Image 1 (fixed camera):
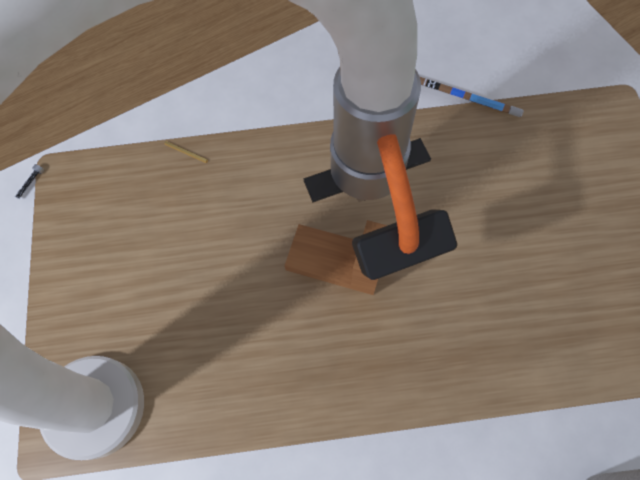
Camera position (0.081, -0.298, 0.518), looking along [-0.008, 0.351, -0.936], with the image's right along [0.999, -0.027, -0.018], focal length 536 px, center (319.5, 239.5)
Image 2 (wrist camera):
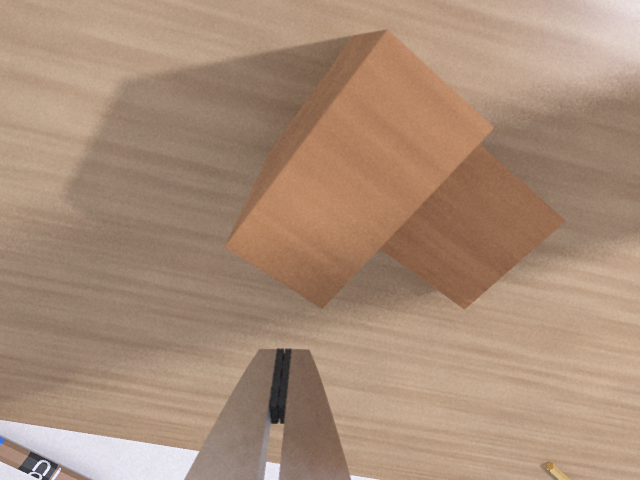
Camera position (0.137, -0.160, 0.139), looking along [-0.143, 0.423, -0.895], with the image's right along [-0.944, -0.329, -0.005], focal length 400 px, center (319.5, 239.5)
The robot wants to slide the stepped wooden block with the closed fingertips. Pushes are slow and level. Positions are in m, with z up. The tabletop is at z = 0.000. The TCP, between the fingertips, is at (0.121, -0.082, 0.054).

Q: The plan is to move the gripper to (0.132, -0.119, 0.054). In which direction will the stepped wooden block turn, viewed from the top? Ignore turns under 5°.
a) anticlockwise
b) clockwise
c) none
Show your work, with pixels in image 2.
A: The push goes from (284, 356) to (287, 233).
In image 2, it goes mostly up.
The center of mass is at (385, 172). Projected to the push's height, it's at (403, 210).
The push's line passes left of the center of mass.
Pushing up, left of the center of mass, turns it clockwise.
Answer: b

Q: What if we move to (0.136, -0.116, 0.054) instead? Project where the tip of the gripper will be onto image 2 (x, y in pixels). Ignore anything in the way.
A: (263, 237)
